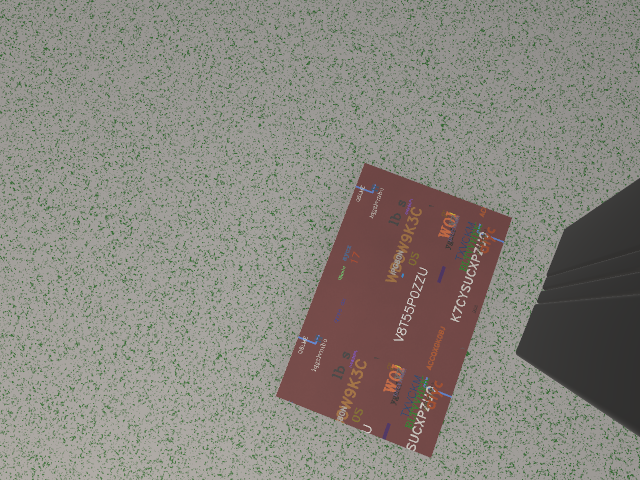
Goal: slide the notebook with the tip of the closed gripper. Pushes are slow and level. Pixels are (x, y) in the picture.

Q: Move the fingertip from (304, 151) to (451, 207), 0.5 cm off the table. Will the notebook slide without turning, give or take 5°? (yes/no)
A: no
